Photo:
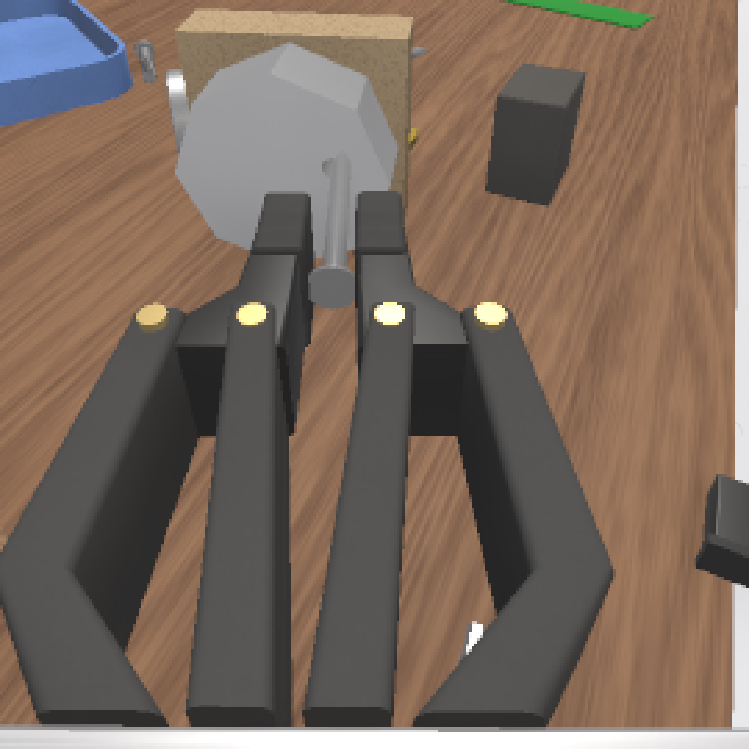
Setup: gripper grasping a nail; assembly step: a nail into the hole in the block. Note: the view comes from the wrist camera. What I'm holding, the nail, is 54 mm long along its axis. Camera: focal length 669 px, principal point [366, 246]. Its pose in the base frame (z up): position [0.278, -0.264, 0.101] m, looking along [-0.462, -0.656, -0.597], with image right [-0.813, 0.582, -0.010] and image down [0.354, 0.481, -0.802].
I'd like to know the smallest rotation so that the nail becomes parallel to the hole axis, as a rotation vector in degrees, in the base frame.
[0, 0, -7]
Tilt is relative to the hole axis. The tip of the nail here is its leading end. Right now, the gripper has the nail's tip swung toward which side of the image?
Left
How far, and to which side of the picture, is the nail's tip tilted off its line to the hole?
7° to the left
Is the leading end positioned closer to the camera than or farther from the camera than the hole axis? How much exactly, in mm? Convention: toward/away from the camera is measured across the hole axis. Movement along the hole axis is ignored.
Closer, 7.9 mm
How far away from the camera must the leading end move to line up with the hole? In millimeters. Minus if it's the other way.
7.9
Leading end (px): [342, 150]
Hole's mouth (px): [332, 168]
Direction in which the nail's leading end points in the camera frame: [0.01, -0.60, 0.80]
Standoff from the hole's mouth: 3.0 mm
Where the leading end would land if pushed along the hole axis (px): [344, 145]
